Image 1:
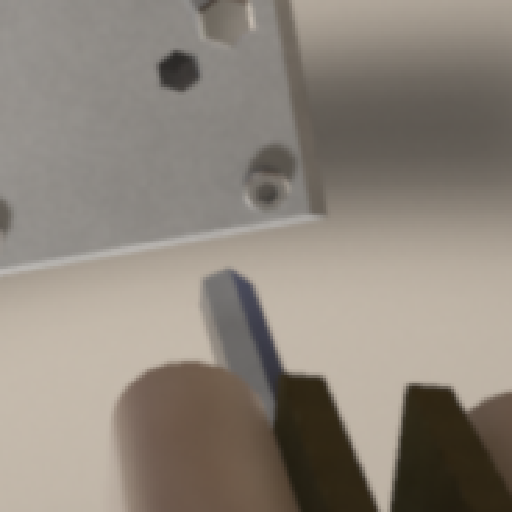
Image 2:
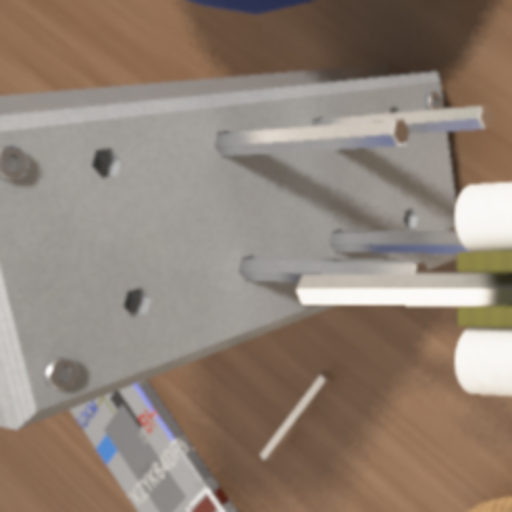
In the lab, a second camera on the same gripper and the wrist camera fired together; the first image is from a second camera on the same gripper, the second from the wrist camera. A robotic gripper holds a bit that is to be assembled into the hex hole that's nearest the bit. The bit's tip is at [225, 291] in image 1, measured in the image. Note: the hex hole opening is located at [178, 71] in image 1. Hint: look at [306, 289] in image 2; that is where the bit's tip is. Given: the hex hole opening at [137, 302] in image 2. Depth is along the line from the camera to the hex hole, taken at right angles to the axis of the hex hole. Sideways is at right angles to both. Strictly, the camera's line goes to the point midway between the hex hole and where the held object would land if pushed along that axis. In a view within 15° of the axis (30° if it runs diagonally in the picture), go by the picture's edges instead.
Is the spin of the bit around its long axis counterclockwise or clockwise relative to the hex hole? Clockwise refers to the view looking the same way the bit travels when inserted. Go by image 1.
clockwise
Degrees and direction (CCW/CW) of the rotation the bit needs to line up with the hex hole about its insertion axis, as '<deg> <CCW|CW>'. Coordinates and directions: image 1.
15 CCW
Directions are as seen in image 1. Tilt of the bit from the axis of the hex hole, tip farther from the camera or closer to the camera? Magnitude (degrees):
2° farther
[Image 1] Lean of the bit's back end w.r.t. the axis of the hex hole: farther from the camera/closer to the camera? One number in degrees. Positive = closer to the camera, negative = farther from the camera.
2
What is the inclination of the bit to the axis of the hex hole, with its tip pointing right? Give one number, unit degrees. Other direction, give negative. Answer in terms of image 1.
1
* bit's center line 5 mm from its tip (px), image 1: [241, 341]
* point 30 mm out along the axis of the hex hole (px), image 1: [264, 274]
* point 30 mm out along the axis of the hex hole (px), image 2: [298, 313]
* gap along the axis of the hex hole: 32 mm
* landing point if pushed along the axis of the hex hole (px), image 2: [135, 281]
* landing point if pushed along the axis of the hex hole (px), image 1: [146, 73]
